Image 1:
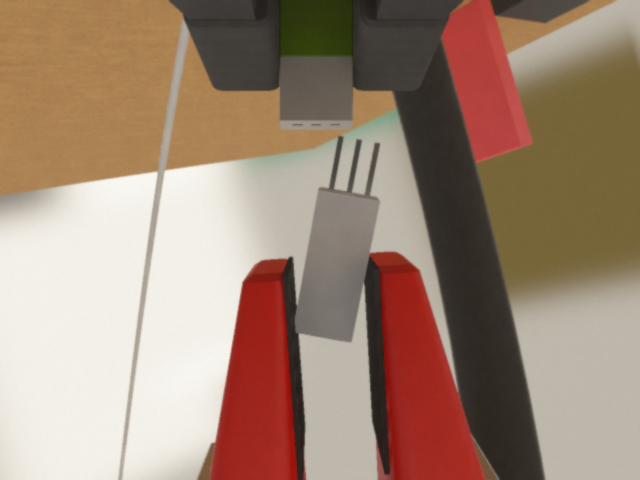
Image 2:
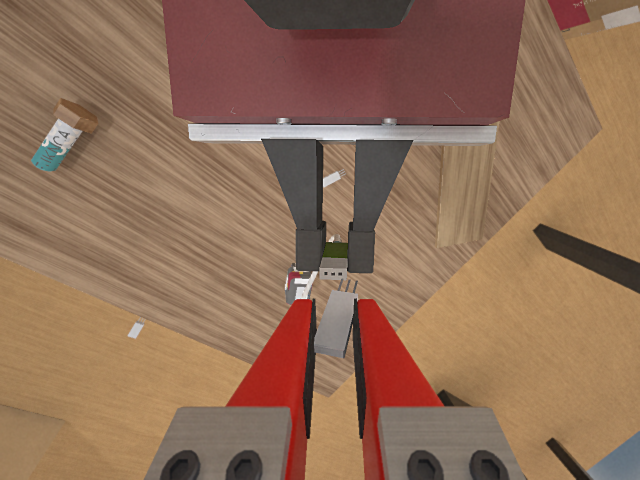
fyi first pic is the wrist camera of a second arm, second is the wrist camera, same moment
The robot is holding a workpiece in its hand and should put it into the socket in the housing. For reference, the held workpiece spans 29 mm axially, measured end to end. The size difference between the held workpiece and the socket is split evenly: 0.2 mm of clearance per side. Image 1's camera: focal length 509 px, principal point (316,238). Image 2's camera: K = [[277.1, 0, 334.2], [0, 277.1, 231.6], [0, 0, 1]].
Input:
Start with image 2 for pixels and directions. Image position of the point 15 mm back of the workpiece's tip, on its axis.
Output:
(339,312)
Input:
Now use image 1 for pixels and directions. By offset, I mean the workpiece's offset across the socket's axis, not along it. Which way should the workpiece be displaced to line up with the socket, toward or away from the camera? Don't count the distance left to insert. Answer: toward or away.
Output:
toward
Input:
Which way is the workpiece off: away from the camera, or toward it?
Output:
away
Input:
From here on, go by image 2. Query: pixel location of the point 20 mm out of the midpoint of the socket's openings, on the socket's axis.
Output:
(328,308)
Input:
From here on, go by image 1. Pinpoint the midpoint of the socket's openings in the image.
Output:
(316,125)
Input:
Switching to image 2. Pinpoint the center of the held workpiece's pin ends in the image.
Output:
(349,280)
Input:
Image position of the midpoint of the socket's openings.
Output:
(333,274)
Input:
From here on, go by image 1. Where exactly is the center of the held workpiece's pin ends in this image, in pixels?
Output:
(359,139)
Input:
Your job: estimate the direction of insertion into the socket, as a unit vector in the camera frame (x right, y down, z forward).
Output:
[0.00, -1.00, 0.03]
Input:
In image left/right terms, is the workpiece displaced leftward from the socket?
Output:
No
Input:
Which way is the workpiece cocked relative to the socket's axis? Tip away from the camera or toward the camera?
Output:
toward
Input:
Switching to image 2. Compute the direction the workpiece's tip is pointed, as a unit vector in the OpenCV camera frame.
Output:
[0.24, -0.51, 0.82]
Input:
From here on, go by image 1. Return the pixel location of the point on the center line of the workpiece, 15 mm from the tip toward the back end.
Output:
(339,245)
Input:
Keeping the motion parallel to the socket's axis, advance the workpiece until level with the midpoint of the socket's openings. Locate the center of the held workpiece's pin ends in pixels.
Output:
(359,127)
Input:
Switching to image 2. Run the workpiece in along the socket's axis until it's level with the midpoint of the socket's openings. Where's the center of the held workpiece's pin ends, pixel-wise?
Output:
(349,277)
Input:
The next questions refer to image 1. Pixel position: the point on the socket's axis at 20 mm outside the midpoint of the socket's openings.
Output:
(316,273)
